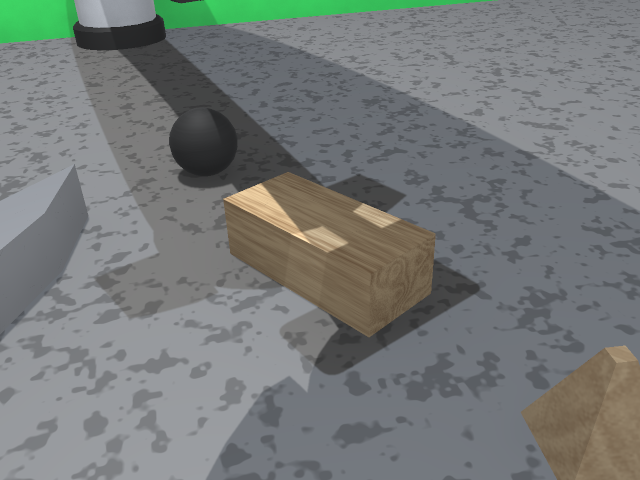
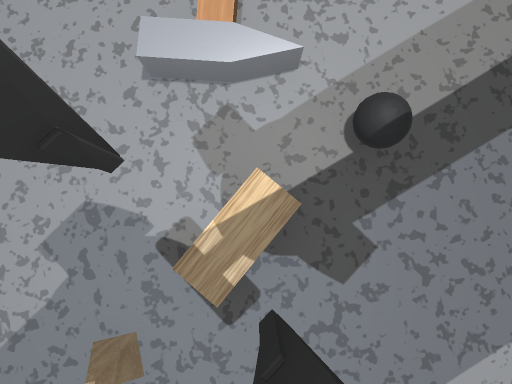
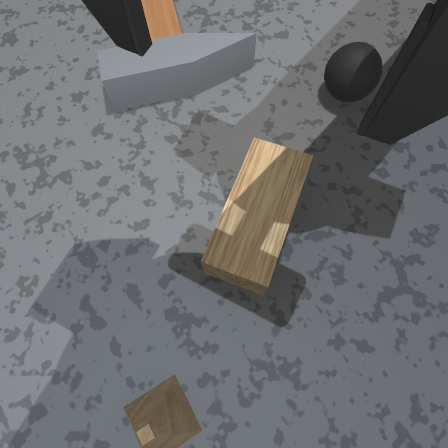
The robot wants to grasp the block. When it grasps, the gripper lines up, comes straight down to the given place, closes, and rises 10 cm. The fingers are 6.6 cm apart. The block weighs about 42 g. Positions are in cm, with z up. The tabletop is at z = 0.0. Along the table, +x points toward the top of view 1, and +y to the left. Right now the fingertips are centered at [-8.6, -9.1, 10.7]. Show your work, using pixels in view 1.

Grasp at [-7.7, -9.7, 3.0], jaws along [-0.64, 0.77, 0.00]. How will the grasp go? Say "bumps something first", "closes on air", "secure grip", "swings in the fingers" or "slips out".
Open fingertips: [252, 236] and [390, 178]
Their height above the table: 3.0 cm
Way in: clear.
Between the pads: nothing. They close 0.5 cm short of it.
Answer: closes on air
